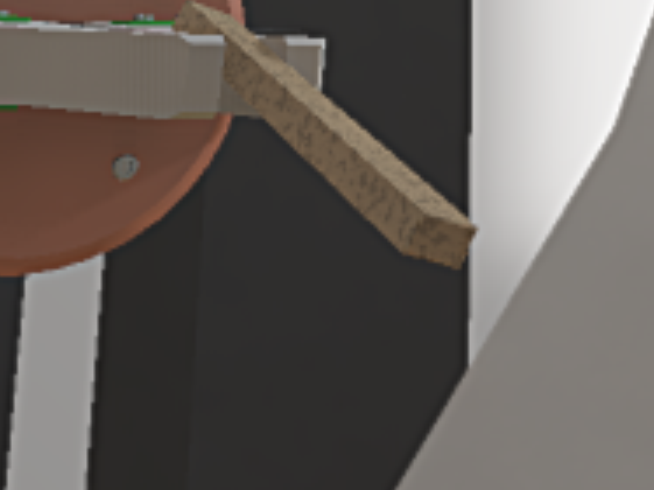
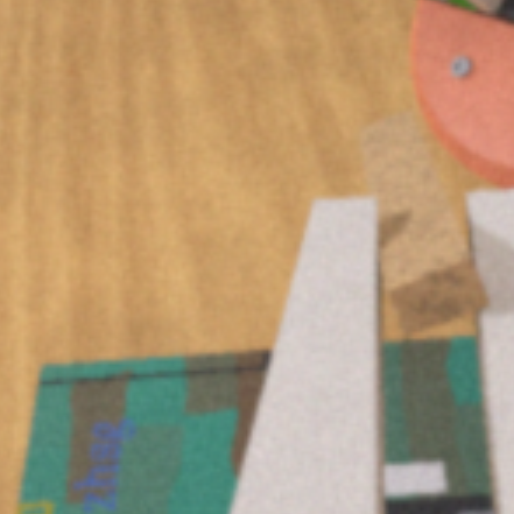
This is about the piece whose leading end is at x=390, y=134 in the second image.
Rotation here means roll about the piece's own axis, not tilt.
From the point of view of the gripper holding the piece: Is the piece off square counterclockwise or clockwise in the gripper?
Counterclockwise
